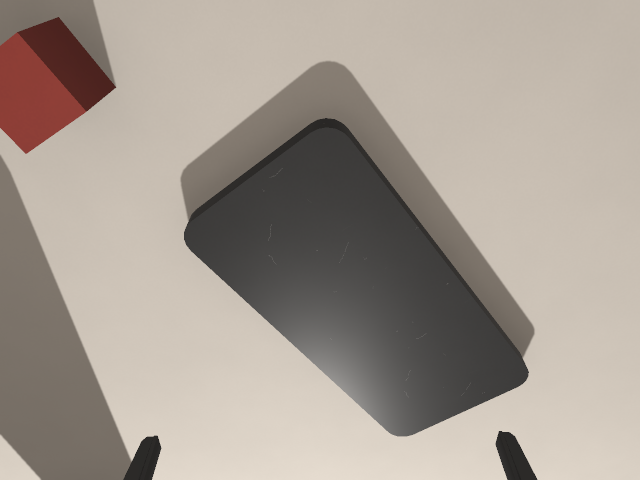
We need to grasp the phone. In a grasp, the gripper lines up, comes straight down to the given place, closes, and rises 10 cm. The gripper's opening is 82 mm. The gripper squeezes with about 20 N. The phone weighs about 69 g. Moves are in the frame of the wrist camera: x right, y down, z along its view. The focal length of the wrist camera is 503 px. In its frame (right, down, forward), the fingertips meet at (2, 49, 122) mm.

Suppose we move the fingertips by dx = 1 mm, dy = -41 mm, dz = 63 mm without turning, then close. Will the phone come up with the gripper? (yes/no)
no
